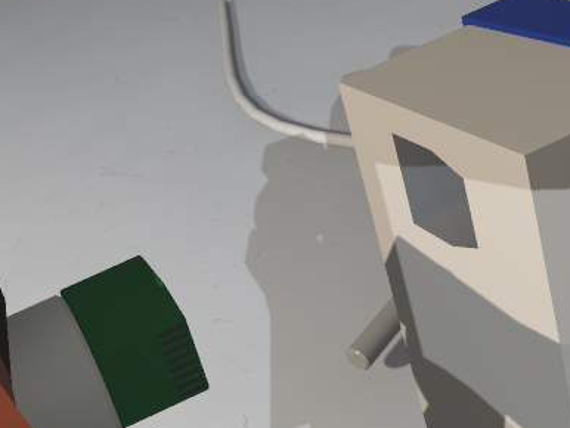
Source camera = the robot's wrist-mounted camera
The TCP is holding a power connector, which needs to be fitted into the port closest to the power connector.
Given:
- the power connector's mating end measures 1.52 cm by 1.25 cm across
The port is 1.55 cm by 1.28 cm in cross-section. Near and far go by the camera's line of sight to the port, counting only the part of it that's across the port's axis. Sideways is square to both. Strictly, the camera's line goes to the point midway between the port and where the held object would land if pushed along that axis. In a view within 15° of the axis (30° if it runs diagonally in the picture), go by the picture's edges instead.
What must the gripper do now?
Shift the power connector 1.4 mm up in the image and 5.3 mm away from the camera. Then slide it straight in.
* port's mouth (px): (434, 195)
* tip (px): (176, 325)
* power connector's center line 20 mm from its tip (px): (33, 391)
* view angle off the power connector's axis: 80°
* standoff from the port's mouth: 41.2 mm
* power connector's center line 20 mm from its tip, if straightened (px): (33, 391)
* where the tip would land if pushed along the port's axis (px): (460, 196)
